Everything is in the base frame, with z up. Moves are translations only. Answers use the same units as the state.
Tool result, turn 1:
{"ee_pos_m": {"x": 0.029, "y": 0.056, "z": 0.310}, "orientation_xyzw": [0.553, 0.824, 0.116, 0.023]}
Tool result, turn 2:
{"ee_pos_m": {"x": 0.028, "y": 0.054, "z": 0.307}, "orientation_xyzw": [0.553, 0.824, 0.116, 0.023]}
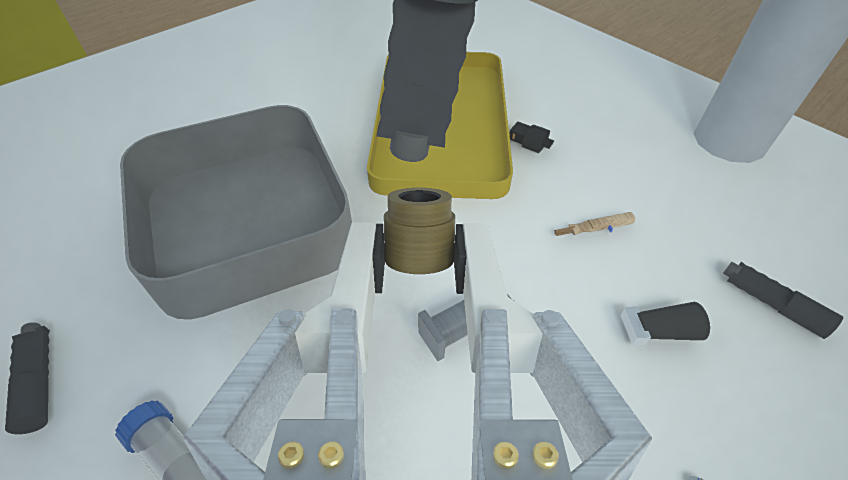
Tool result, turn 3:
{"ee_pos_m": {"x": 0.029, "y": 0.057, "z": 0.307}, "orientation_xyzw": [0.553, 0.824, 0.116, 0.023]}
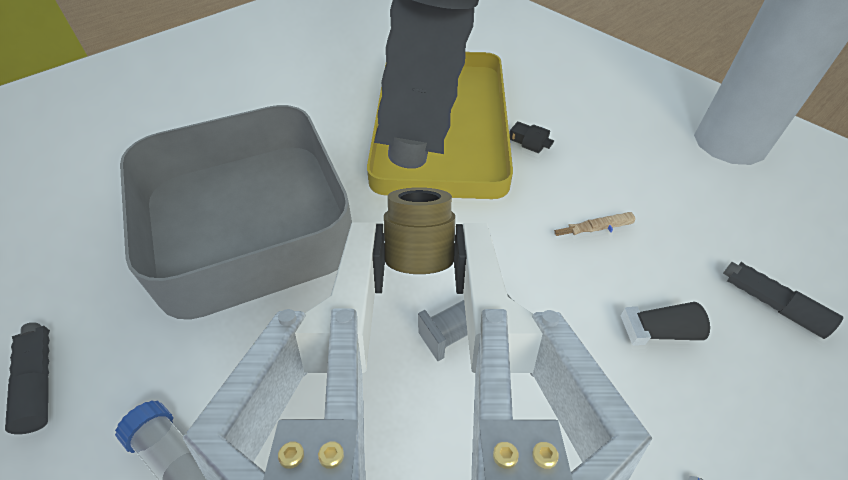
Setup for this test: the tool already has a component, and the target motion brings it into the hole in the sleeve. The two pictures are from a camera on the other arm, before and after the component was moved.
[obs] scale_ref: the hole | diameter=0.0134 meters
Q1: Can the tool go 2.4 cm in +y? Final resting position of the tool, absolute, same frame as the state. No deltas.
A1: {"x": 0.029, "y": 0.081, "z": 0.307}
